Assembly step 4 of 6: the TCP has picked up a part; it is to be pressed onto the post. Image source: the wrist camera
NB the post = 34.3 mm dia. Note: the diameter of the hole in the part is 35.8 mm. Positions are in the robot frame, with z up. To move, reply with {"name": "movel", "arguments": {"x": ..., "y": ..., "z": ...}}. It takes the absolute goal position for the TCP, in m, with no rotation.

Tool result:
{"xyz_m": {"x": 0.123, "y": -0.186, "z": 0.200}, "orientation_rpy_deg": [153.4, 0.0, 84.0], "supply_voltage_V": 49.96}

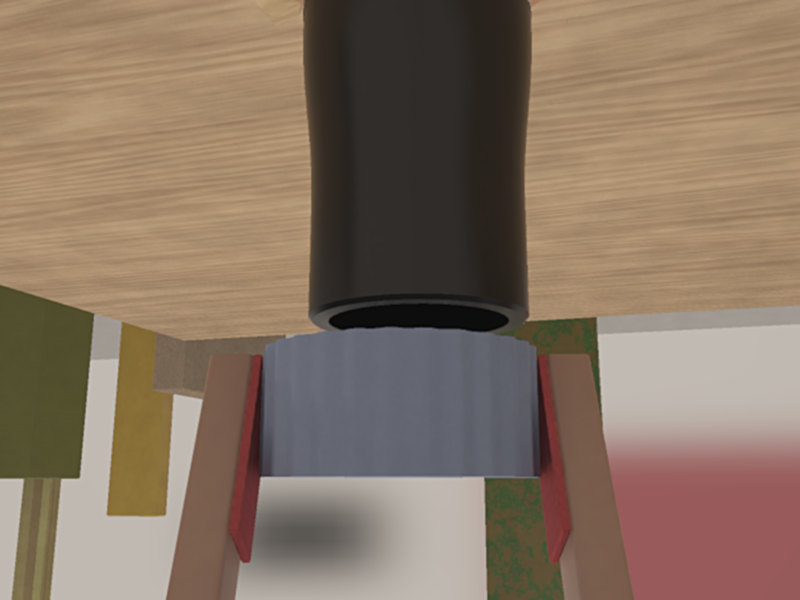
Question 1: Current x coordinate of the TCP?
0.123 m

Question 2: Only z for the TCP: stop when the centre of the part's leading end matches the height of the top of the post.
{"name": "movel", "arguments": {"x": 0.123, "y": -0.186, "z": 0.195}}
